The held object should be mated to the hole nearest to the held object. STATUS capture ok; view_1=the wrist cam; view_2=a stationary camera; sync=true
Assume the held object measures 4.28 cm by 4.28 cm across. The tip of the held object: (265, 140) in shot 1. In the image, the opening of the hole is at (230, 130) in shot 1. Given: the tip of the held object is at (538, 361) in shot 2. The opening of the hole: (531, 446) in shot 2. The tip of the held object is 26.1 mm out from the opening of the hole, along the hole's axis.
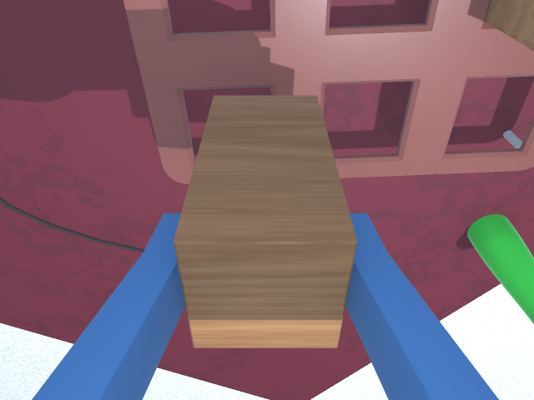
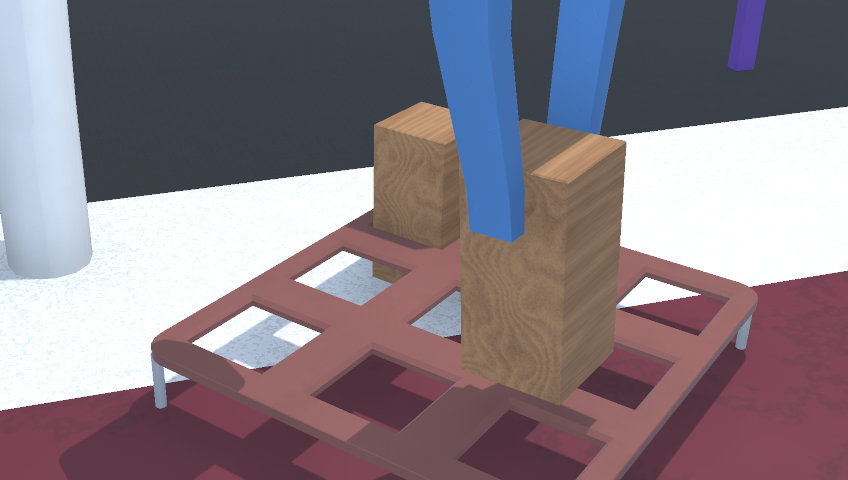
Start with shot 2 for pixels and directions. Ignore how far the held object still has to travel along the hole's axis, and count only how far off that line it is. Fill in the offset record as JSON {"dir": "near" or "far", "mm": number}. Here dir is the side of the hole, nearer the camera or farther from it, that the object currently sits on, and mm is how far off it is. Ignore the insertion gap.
{"dir": "far", "mm": 19.4}
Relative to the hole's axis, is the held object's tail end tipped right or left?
left
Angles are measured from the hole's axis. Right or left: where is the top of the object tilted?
left
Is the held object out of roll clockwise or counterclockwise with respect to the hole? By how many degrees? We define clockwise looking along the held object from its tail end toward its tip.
2° clockwise
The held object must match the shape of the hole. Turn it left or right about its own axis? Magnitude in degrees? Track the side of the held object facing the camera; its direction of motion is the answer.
2° right
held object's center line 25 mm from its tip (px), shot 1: (265, 170)
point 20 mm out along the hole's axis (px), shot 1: (228, 151)
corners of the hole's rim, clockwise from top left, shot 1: (181, 92), (272, 88), (273, 163), (194, 166)
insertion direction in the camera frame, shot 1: [-0.03, -0.63, 0.78]
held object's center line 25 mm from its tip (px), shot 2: (539, 305)
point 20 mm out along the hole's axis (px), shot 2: (535, 403)
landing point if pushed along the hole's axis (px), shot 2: (533, 416)
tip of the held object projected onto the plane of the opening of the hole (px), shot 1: (263, 113)
